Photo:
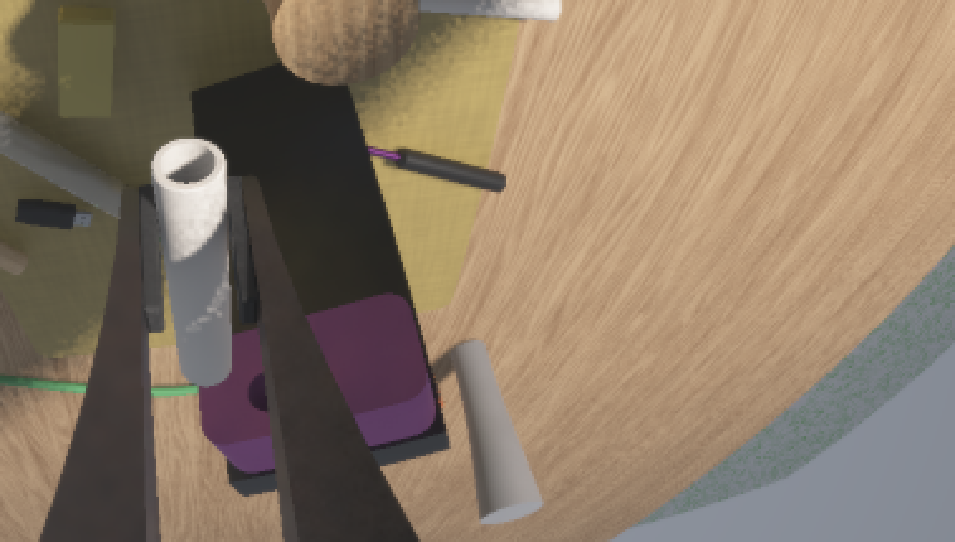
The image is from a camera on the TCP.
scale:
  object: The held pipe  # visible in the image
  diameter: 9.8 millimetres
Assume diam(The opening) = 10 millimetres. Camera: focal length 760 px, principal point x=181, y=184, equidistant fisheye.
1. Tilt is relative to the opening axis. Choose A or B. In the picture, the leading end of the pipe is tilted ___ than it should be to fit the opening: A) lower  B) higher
A

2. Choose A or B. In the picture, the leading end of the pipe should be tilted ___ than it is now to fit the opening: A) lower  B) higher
B

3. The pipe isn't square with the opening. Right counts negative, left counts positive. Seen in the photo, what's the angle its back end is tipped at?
-18°

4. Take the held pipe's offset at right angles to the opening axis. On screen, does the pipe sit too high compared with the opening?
No

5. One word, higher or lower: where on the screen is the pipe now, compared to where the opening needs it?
lower

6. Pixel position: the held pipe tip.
x=206, y=363

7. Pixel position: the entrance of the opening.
x=270, y=390

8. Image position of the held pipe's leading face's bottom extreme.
x=206, y=386

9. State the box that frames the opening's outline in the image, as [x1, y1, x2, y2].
[247, 369, 292, 411]

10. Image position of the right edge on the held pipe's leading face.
x=232, y=362

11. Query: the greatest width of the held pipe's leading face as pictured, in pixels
53

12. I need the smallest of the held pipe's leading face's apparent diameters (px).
45

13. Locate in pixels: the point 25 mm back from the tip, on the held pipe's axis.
x=199, y=286

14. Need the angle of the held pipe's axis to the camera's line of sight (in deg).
29

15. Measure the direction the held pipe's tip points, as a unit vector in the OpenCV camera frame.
[0.07, 0.67, 0.74]

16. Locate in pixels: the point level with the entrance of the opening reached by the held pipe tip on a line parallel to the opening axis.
x=249, y=415
